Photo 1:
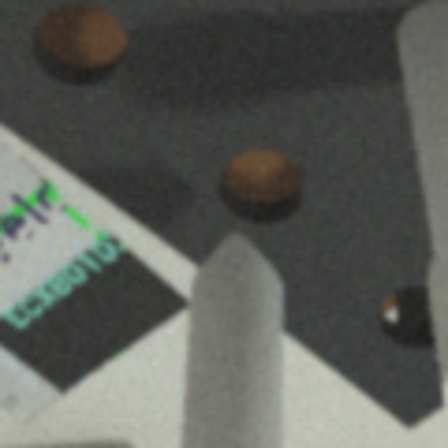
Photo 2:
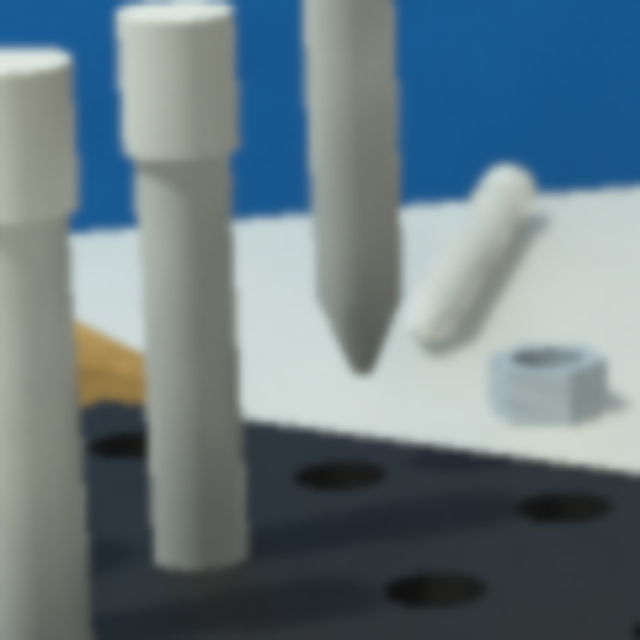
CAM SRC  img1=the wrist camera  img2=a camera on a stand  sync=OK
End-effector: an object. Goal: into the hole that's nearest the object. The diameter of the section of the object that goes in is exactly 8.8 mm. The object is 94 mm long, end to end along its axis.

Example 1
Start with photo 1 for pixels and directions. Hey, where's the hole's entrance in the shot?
[263, 187]
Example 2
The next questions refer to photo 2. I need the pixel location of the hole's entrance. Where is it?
[340, 475]
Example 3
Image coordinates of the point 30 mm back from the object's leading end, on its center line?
[351, 80]
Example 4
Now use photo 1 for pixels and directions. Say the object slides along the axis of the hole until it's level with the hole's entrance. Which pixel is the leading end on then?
[238, 185]
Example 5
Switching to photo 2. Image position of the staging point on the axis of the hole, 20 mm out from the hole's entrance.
[332, 284]
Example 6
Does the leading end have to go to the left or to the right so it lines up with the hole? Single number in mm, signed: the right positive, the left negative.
-3
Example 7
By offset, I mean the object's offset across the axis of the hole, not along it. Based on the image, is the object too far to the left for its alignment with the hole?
No
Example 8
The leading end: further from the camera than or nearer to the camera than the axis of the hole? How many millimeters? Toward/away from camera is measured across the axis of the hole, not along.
0 mm
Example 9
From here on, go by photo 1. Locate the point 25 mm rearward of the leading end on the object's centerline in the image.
[233, 410]
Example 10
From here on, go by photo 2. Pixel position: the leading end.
[362, 372]
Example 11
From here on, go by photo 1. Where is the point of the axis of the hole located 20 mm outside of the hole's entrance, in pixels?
[263, 302]
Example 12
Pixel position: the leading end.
[237, 242]
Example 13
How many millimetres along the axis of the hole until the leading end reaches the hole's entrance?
11 mm
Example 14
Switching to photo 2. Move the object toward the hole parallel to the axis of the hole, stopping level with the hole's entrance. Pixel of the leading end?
[366, 473]
